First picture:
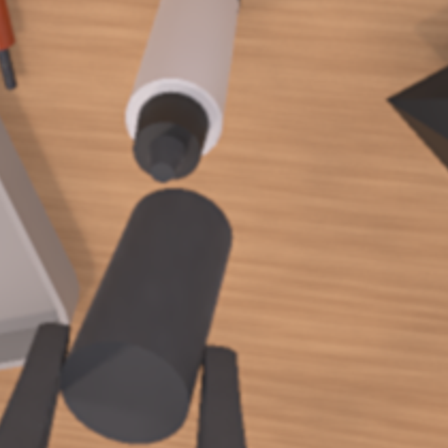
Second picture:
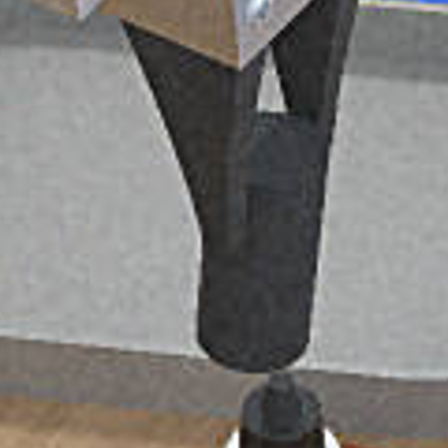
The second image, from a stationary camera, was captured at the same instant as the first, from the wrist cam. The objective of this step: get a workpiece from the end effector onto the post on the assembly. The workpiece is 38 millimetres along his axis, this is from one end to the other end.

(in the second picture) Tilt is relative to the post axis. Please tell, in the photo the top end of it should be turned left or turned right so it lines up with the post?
left

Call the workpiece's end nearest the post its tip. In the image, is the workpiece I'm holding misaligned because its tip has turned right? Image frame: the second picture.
No

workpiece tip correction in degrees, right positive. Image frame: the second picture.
5.3

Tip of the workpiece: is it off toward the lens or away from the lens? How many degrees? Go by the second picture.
Toward the lens, 3.0°

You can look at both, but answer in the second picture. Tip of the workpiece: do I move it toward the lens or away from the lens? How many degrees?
Away from the lens, 3.0°

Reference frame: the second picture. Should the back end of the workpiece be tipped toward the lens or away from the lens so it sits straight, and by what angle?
Toward the lens, 3.0°

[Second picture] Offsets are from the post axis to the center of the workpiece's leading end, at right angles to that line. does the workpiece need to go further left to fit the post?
no

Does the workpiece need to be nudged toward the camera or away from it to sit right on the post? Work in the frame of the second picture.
Away from it
